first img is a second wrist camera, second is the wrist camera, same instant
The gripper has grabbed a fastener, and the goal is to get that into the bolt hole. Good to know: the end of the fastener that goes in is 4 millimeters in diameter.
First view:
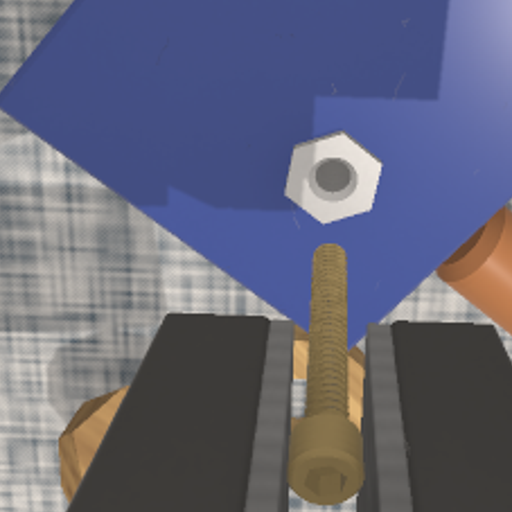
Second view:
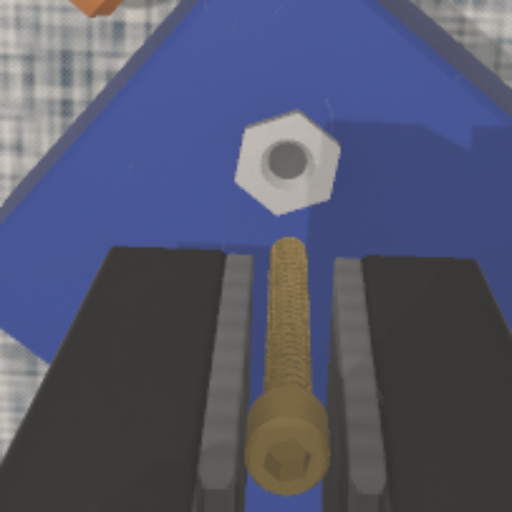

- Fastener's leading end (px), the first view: (329, 256)
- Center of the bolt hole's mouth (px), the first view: (333, 179)
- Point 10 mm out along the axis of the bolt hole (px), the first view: (333, 219)
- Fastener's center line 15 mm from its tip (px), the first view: (327, 358)
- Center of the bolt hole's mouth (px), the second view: (287, 164)
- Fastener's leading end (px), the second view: (288, 253)
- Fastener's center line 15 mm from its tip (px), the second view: (288, 347)
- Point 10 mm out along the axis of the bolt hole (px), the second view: (286, 206)
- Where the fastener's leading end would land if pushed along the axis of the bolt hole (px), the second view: (290, 168)
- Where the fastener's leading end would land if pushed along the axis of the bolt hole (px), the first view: (330, 176)

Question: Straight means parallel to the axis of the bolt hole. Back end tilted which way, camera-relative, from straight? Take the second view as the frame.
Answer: Toward the camera.

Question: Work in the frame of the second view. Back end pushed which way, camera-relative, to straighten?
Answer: Away from the camera.

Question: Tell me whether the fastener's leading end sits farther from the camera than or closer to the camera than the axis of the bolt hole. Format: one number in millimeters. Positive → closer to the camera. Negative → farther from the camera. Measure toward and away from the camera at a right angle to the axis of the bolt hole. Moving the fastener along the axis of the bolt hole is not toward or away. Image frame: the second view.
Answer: -0.4

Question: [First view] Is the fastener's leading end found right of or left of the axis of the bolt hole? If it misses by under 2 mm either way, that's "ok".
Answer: ok
